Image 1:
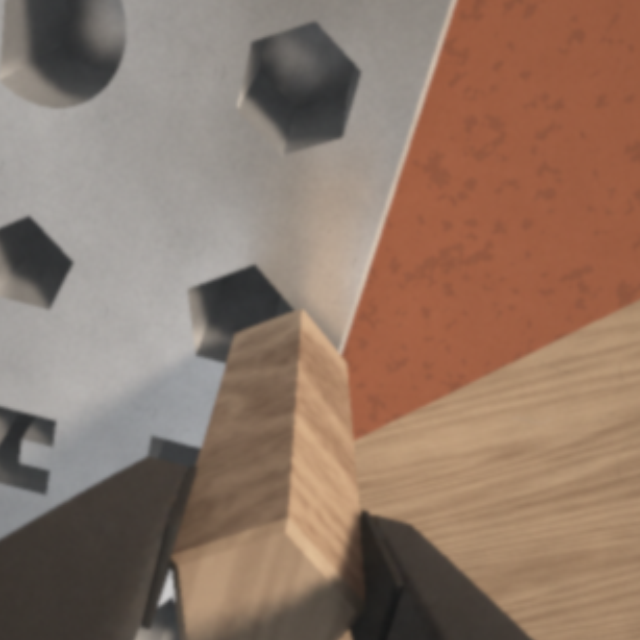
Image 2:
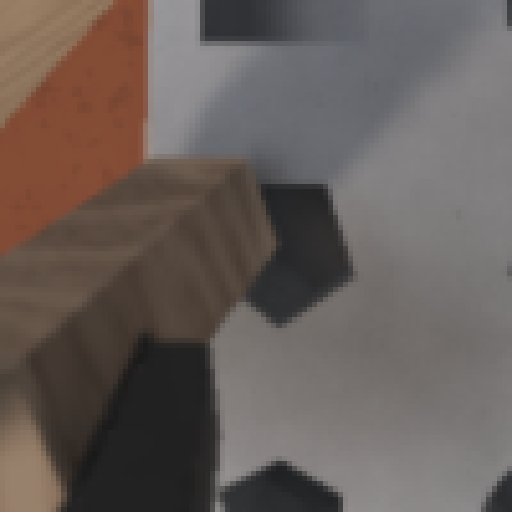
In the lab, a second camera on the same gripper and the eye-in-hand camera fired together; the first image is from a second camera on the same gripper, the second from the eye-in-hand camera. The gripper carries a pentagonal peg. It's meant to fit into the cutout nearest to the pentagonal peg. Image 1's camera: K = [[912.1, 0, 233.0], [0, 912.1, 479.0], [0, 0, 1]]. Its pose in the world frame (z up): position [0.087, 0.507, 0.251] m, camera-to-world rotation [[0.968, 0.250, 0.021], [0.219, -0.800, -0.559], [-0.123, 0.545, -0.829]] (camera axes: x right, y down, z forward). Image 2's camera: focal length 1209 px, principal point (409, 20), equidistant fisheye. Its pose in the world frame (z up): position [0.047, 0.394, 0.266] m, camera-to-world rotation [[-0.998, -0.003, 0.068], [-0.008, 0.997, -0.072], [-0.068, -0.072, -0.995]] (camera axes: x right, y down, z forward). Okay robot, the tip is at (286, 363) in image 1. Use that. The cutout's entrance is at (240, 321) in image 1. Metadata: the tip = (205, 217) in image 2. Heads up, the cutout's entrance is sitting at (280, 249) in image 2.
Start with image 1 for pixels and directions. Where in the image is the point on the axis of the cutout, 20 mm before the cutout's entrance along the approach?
(229, 359)
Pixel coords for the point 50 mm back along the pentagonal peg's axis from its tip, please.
(277, 450)
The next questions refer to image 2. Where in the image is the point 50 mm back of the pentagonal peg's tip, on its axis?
(117, 302)
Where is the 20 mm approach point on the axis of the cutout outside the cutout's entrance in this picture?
(258, 264)
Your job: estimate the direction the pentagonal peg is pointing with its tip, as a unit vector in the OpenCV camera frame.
[0.07, -0.07, 0.99]
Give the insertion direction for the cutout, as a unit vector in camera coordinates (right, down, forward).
[0.07, 0.07, 1.00]
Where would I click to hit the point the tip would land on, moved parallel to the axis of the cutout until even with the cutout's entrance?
(210, 215)
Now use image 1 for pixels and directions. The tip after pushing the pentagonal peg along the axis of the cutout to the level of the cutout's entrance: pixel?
(287, 356)
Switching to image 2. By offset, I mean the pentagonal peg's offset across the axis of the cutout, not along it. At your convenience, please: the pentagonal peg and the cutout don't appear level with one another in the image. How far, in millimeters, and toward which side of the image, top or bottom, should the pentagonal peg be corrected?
Toward the bottom, 5.7 mm
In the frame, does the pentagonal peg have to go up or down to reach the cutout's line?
It has to go down in the frame.
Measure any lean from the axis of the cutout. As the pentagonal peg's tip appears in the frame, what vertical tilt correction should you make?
Tip tilted down
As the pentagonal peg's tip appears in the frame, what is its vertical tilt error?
Tip tilted up
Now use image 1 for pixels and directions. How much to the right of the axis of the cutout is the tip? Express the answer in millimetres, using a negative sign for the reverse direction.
12.4
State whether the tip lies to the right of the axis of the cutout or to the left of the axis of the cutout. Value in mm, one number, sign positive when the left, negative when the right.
-12.4
